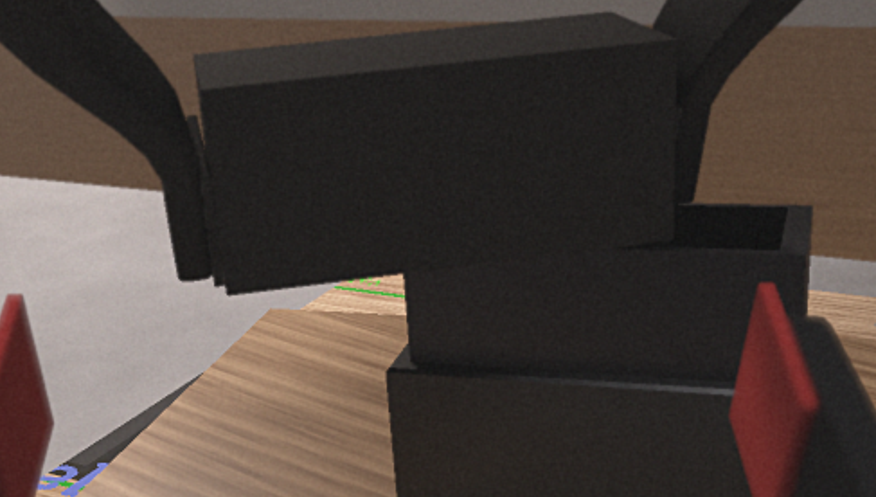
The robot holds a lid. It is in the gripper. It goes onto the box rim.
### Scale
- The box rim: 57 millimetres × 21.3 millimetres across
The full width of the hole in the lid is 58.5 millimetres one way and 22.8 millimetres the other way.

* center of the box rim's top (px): (606, 223)
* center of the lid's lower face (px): (434, 240)
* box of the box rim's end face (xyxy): [400, 197, 813, 254]
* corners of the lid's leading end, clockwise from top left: (216, 238), (611, 191), (673, 241), (226, 297)
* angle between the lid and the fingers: 21°
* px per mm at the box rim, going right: 6.9
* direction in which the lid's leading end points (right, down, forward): [0.07, 0.91, 0.40]
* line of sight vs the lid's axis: 72°

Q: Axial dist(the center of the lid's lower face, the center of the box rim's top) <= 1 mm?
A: yes
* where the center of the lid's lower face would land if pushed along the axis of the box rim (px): (434, 245)

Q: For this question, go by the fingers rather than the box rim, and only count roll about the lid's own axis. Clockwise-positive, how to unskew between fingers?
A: -2°

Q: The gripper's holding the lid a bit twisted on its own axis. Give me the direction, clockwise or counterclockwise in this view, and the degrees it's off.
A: Clockwise, 2°

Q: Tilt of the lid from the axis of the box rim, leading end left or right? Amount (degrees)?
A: left, 1°

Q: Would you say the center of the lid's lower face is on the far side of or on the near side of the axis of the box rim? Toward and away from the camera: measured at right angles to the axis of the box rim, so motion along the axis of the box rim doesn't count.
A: near side

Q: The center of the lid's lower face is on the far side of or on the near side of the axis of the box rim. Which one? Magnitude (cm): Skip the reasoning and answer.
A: near side, 0.6 cm

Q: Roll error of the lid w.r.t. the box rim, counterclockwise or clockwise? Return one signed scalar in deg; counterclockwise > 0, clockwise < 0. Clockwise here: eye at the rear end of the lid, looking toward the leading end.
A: 29

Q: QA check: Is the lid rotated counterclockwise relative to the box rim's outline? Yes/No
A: Yes

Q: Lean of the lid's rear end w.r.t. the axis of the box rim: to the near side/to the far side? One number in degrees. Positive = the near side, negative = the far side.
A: -1
